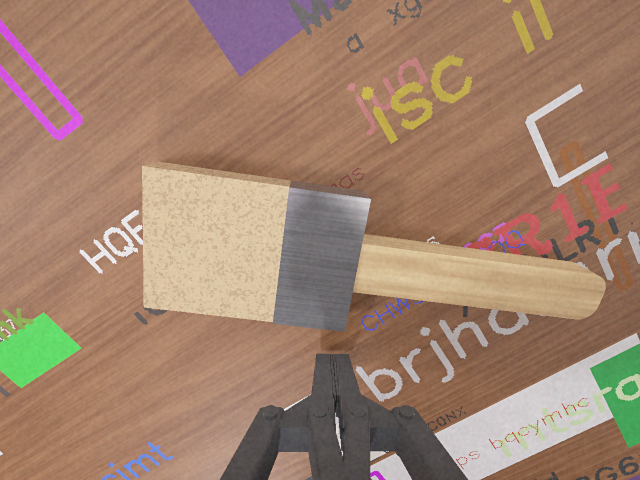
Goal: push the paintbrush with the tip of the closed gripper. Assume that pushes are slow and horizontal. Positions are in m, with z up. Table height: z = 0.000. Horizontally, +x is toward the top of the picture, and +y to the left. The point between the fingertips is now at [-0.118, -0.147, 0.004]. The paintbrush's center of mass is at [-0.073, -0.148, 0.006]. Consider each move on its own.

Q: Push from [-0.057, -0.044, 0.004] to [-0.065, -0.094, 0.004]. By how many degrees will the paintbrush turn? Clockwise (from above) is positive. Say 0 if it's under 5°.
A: 0

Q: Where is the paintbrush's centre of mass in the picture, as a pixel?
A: [337, 259]

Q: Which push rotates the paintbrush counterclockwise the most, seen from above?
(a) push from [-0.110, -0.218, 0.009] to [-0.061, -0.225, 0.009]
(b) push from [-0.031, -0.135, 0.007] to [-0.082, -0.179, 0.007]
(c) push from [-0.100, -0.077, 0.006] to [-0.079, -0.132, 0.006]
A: (a)

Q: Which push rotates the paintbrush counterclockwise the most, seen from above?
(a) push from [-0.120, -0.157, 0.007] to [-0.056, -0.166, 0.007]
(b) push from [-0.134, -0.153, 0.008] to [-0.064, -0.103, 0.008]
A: (a)
